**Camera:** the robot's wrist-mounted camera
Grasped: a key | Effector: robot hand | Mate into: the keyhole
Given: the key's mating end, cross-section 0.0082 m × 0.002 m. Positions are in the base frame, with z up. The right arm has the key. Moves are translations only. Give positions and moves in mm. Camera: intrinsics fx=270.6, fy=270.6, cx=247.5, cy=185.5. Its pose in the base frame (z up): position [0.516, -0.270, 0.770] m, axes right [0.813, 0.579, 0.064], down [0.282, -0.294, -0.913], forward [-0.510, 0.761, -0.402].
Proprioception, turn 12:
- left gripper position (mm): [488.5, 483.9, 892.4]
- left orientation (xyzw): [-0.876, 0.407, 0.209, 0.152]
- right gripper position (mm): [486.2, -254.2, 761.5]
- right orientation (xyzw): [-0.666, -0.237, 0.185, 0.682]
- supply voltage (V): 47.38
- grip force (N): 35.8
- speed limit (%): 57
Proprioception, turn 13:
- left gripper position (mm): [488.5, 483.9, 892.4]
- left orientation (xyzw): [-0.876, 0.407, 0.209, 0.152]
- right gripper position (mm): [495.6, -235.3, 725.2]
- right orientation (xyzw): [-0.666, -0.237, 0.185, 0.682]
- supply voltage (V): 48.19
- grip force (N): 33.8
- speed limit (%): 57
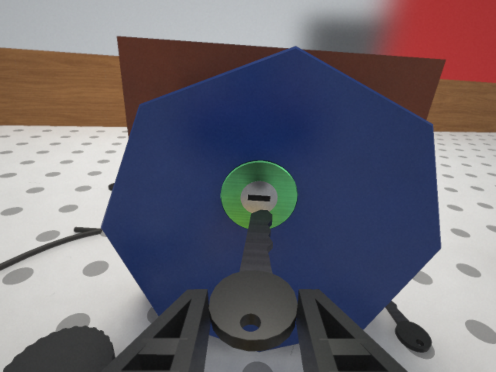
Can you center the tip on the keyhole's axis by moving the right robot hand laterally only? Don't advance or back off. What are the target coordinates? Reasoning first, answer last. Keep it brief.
Now at [495.6, -235.3, 725.2]
Move by [-1.1, -0.8, -0.1]
x: 495.6 - 1.1 = 494.5
y: -235.3 - 0.8 = -236.1
z: 725.2 - 0.1 = 725.1
=> [494.5, -236.1, 725.1]
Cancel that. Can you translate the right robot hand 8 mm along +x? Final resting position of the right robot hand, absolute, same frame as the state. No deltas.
[503.6, -235.3, 725.2]
